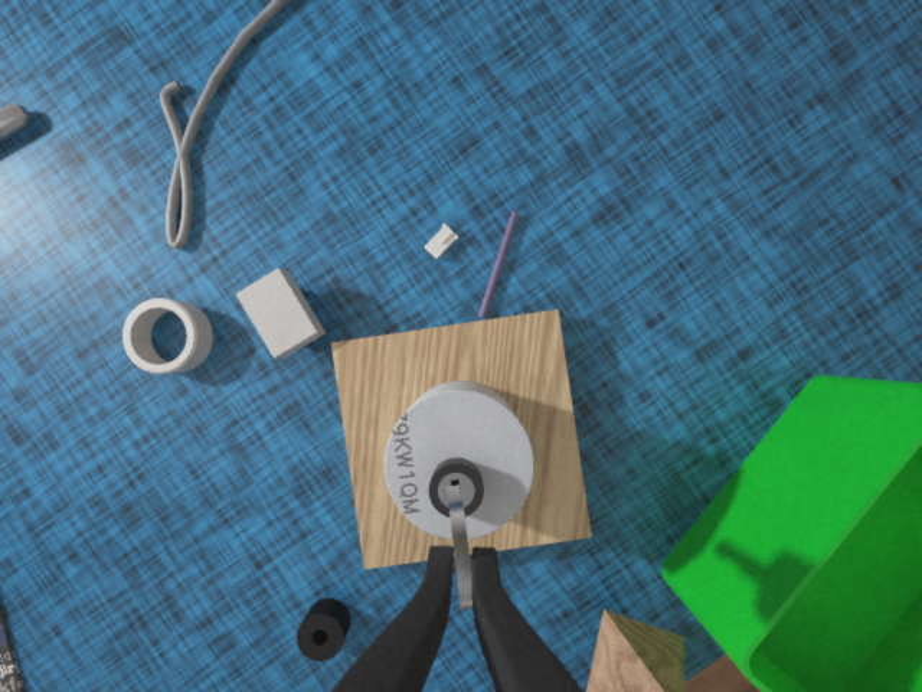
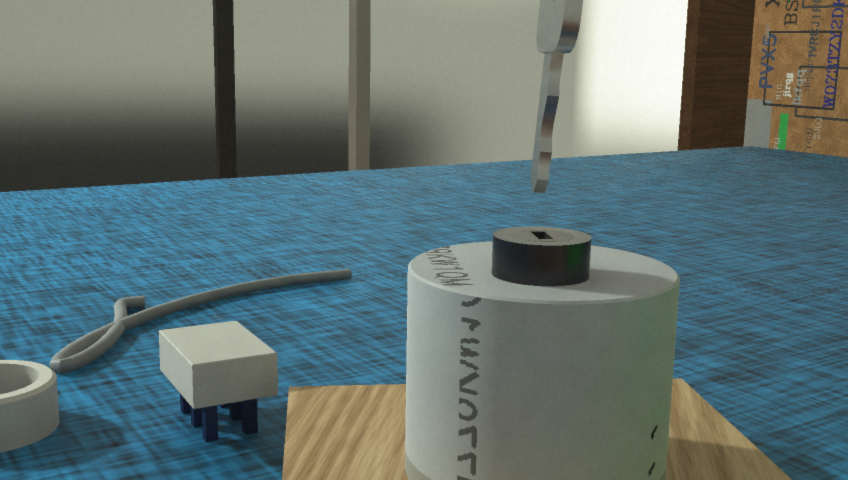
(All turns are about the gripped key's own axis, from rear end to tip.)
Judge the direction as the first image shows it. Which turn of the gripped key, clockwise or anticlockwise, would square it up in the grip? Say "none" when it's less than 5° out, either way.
Clockwise

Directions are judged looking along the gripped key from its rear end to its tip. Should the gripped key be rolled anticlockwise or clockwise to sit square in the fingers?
Clockwise

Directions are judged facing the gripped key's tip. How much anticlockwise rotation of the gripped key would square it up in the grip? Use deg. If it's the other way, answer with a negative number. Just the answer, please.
8
